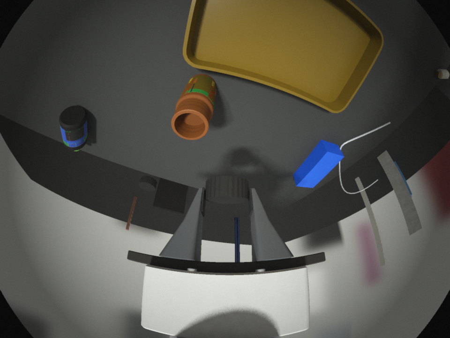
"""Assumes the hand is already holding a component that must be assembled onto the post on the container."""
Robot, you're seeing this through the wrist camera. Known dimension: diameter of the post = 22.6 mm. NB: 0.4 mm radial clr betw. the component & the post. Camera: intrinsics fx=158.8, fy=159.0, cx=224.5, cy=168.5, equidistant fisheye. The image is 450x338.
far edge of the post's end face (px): (189, 139)
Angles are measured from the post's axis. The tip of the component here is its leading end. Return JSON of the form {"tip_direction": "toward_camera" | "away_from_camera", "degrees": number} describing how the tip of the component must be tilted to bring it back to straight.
{"tip_direction": "away_from_camera", "degrees": 16.4}
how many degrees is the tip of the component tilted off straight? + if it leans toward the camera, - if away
+16.4°
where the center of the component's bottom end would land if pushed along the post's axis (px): (227, 165)
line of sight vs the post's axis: 38.6°
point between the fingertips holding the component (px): (226, 191)
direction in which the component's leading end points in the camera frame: [0.03, -0.93, 0.36]
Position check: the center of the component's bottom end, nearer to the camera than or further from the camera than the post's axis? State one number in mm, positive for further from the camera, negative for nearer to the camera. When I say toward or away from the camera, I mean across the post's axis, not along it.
32.9
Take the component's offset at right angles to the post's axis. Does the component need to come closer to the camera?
Yes.
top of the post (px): (189, 126)
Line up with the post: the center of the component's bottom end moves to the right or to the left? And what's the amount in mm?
left, 27.3 mm
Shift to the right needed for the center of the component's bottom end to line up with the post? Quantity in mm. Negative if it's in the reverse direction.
-27.3
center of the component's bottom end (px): (227, 182)
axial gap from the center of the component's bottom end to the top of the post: 14.9 mm
